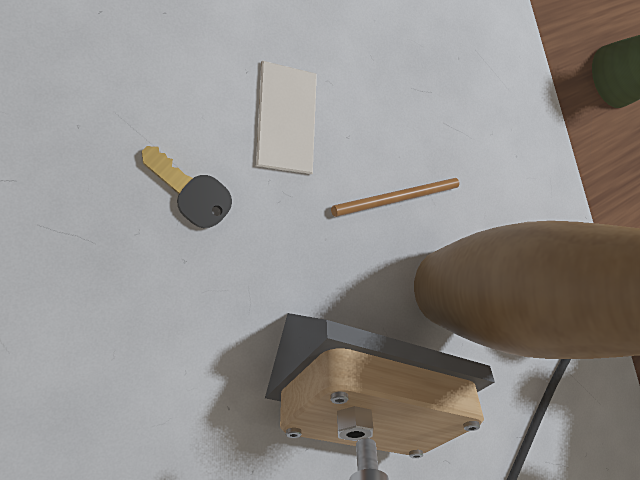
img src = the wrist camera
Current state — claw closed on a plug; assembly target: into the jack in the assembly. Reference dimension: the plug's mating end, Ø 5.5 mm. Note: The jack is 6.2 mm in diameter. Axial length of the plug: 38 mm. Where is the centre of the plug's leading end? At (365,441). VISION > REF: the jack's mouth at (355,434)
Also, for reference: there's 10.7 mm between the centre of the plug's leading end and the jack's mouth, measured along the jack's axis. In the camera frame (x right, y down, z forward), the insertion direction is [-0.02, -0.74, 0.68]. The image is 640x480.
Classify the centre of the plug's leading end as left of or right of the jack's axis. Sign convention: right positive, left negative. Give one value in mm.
3

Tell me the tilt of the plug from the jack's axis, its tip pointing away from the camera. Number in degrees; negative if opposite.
16

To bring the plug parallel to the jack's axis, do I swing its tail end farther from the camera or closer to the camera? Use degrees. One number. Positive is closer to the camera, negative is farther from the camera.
-16

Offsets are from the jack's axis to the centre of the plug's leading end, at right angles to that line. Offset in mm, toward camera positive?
24 mm

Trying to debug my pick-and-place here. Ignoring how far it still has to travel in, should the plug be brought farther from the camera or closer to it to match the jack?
Farther

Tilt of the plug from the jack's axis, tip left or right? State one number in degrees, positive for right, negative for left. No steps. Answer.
0

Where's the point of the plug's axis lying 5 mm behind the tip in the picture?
(367,458)

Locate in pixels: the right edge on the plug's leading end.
(372,441)

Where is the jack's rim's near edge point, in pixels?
(355,431)

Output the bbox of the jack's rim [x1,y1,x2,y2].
[346, 430, 364, 437]

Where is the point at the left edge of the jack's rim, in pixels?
(346,435)

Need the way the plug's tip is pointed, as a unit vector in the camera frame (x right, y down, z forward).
[0.00, -0.53, 0.85]

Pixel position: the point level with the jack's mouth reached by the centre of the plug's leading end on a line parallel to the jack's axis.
(362,403)
